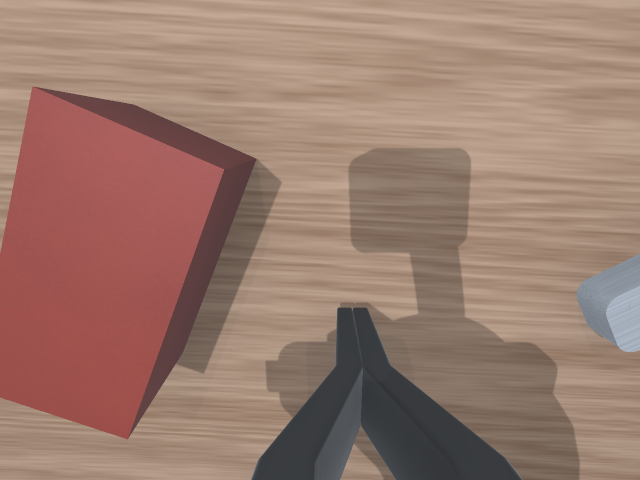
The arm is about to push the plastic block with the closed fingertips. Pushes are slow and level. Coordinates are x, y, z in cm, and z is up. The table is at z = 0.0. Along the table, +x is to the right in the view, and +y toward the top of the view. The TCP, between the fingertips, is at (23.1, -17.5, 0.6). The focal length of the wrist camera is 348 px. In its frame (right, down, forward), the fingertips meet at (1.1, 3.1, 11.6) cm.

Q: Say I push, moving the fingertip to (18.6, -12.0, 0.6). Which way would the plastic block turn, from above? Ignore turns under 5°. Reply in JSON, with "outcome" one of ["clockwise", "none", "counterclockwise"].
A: {"outcome": "counterclockwise"}

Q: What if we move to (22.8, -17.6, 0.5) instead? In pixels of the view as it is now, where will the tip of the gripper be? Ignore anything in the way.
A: (342, 333)
